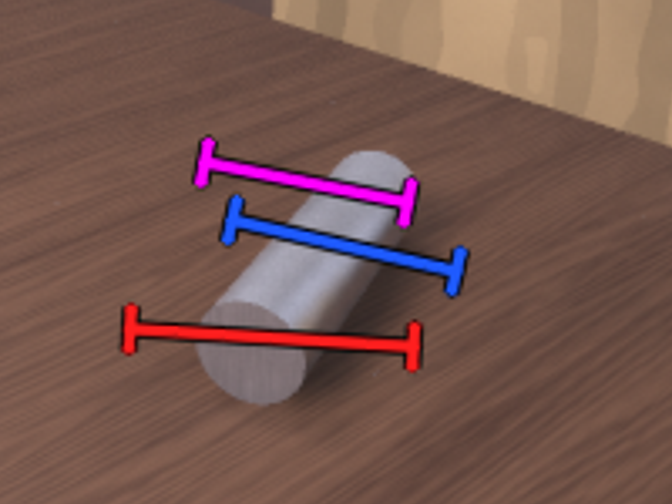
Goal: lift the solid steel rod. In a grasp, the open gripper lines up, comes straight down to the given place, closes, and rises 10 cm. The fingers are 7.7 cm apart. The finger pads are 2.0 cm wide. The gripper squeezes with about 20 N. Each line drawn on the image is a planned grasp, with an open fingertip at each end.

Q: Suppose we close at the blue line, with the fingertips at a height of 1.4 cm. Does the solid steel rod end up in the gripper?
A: Yes.
